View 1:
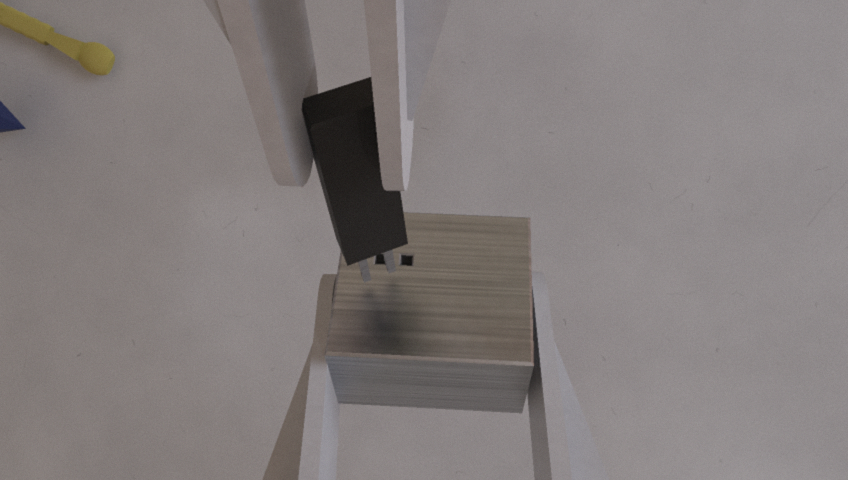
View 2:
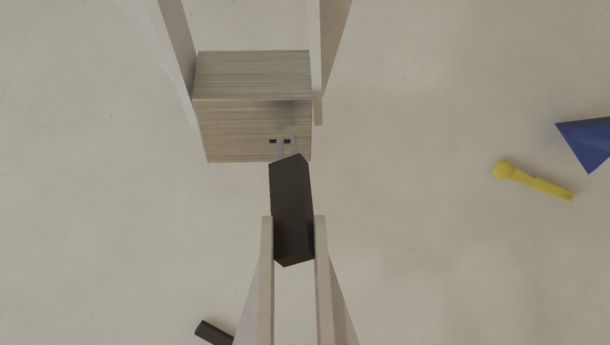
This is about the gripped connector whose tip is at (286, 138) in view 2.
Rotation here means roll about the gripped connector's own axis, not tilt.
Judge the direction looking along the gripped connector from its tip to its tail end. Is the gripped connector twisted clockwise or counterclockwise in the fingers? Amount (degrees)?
clockwise, 26°

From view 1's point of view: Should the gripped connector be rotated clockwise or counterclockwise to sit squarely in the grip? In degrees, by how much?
clockwise, 26°

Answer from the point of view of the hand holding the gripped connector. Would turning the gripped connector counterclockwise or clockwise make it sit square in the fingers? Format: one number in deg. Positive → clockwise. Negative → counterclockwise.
26

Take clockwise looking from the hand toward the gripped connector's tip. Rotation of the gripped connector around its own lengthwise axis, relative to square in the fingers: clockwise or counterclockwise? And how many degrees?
counterclockwise, 26°
